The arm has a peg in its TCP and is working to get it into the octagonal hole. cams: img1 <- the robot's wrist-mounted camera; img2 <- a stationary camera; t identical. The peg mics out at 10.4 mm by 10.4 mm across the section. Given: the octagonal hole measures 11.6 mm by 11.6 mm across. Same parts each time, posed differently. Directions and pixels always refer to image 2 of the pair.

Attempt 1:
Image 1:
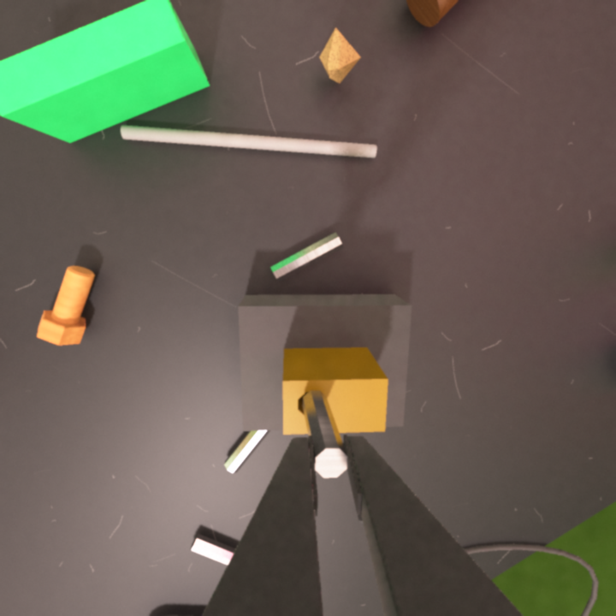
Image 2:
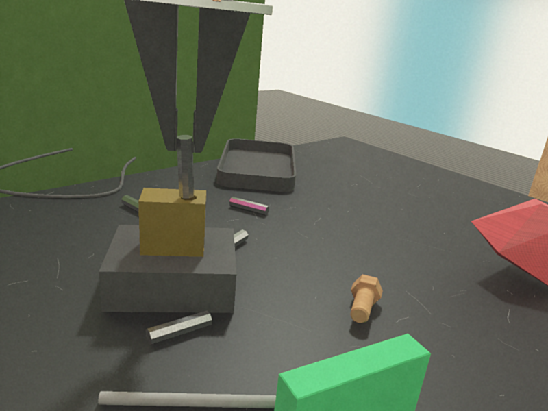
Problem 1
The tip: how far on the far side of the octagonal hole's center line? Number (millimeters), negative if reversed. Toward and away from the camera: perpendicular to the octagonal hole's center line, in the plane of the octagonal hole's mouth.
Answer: -3

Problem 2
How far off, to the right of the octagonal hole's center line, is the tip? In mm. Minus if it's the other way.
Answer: -1

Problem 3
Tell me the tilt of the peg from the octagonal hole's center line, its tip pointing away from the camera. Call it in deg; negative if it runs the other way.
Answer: 1

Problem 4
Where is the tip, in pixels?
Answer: (186, 195)

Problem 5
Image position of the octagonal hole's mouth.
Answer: (188, 197)

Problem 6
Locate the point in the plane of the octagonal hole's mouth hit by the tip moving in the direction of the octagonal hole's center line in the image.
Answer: (186, 198)

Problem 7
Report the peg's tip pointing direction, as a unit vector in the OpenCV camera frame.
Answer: [-0.04, 0.90, 0.43]

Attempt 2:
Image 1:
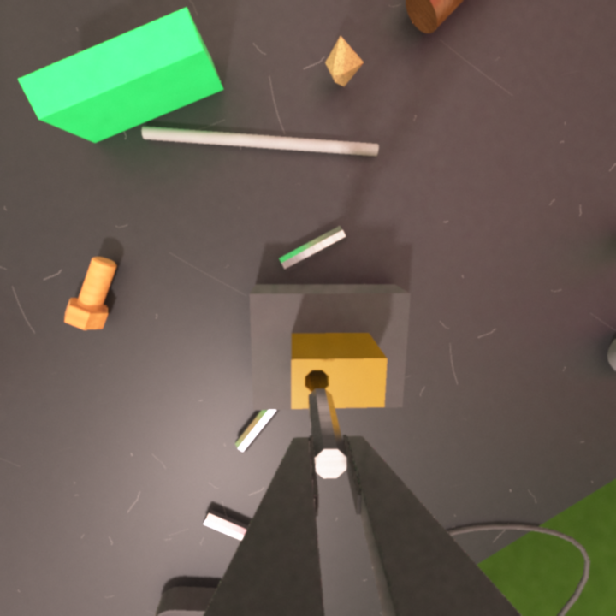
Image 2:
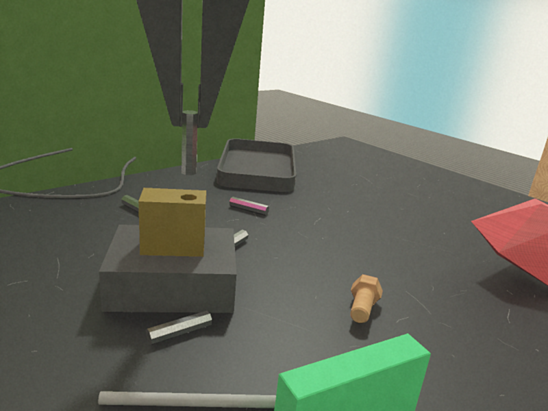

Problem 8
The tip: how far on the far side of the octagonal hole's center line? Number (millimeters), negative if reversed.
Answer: 0

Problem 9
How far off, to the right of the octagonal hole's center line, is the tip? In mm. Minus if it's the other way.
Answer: 0

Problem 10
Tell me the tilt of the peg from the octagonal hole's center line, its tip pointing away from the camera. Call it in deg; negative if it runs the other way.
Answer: 0

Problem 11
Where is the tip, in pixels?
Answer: (189, 172)

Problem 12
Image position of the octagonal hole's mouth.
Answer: (188, 197)

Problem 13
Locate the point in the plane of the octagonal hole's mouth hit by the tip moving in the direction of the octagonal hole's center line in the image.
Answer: (188, 197)

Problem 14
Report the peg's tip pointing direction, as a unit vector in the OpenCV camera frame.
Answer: [-0.09, 0.91, 0.40]

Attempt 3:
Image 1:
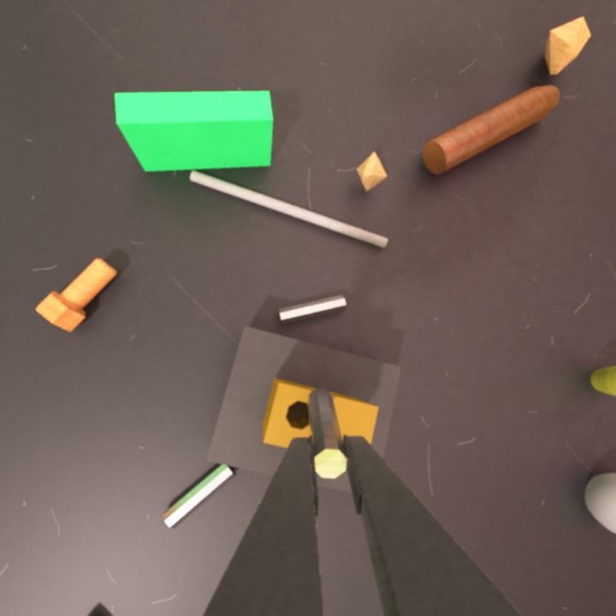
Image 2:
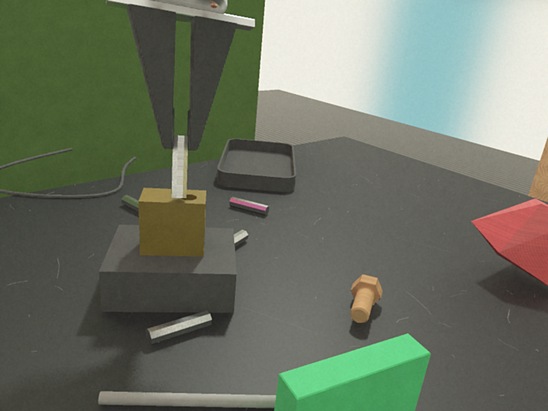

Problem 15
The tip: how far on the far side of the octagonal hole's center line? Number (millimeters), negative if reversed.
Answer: -8

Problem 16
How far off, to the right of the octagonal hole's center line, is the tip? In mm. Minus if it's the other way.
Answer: -7

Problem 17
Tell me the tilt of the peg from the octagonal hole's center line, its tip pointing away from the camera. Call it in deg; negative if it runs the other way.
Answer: -22

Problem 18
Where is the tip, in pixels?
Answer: (178, 197)

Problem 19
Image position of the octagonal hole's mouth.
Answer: (188, 197)

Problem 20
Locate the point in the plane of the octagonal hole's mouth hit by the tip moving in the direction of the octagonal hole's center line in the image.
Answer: (178, 201)

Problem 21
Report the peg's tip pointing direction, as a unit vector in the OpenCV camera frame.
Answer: [-0.03, 1.00, 0.04]

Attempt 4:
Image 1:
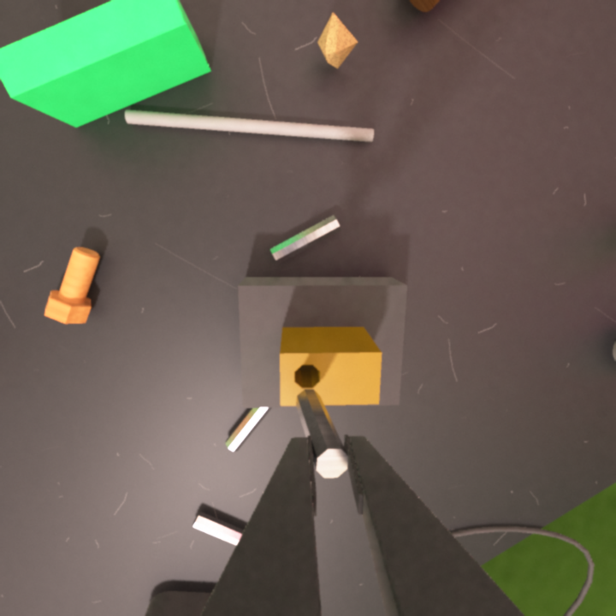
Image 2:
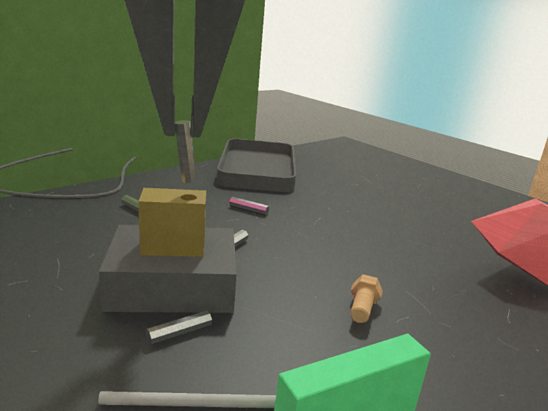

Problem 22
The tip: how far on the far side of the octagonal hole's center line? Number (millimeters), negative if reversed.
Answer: 6

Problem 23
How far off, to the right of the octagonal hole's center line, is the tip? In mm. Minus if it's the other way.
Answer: 0

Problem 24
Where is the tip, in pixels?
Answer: (189, 180)

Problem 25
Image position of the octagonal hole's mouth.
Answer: (188, 197)

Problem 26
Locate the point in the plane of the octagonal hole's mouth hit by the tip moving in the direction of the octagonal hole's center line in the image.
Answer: (189, 193)

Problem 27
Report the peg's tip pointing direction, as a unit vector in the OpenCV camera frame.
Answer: [0.04, 0.91, 0.42]

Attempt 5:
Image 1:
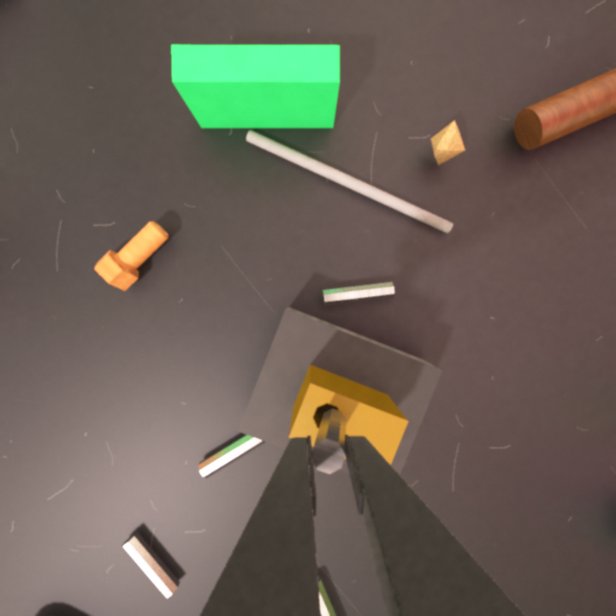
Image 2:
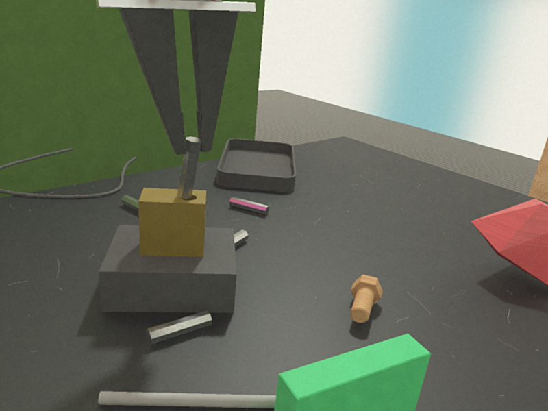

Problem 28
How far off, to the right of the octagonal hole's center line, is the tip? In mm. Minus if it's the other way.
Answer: -3

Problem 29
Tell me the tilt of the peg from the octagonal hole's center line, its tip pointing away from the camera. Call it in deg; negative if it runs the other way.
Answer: 3

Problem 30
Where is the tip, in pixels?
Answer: (184, 195)

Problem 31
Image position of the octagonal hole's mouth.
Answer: (188, 197)

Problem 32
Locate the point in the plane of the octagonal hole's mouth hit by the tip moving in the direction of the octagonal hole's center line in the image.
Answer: (184, 196)

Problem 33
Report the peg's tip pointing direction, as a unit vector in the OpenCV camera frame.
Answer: [-0.23, 0.88, 0.42]
